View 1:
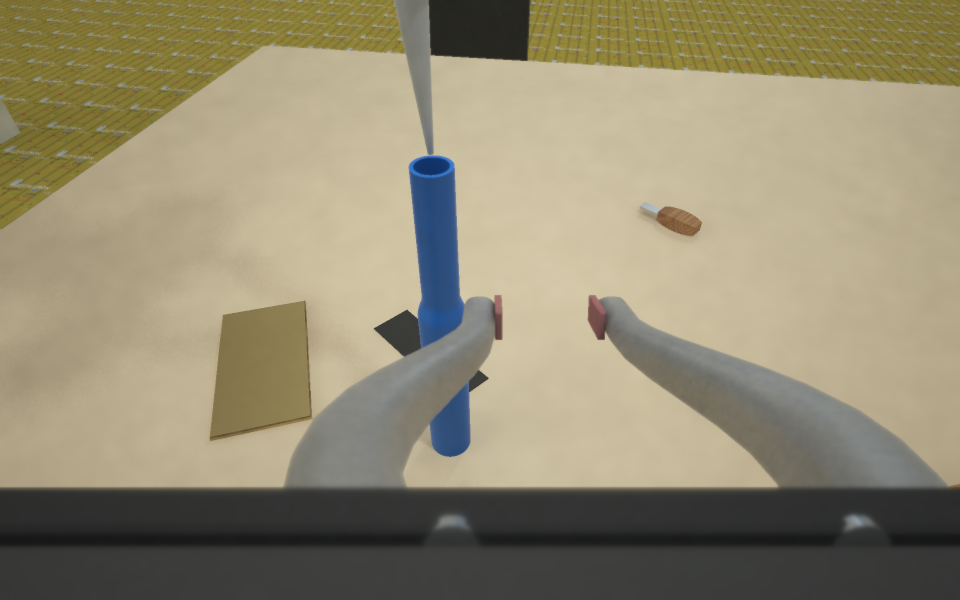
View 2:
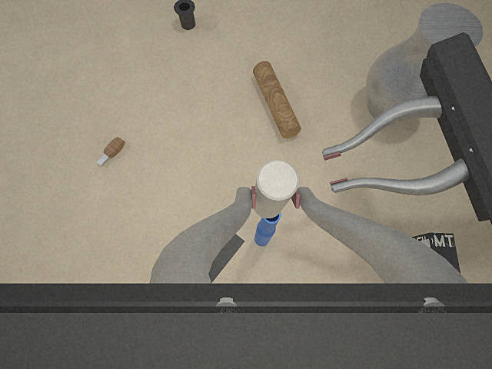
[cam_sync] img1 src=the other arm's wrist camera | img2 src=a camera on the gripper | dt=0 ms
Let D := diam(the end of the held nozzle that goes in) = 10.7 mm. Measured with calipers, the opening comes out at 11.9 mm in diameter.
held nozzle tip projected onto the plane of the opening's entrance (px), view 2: (261, 217)
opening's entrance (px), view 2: (271, 214)
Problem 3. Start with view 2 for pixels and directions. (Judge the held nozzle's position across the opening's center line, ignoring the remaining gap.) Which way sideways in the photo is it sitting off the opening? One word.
left
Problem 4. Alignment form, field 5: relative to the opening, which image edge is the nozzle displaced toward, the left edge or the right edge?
Left edge
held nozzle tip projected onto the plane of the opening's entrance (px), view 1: (430, 153)
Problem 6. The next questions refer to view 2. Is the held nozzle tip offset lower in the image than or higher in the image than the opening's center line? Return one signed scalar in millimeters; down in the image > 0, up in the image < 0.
2.2
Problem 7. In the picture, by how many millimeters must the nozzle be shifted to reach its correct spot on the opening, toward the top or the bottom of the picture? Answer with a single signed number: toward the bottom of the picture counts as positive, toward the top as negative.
-2.2 mm
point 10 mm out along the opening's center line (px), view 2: (272, 211)
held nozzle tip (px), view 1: (430, 153)
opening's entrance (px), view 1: (431, 166)
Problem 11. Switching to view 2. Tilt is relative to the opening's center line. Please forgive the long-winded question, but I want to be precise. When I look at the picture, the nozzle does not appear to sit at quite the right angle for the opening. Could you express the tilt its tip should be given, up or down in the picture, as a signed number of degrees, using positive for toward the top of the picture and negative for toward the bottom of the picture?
-2.8°
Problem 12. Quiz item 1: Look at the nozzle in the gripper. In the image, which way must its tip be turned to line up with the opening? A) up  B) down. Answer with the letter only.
B
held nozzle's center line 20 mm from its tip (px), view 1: (423, 93)
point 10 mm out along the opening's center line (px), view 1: (429, 136)
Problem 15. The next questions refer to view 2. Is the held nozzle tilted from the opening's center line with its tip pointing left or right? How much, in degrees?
0.8° left
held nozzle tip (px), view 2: (261, 217)
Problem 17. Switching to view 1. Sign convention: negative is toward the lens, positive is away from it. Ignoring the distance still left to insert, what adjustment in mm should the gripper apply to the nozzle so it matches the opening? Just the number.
-8.4
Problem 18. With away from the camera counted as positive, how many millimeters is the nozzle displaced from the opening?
8.4 mm
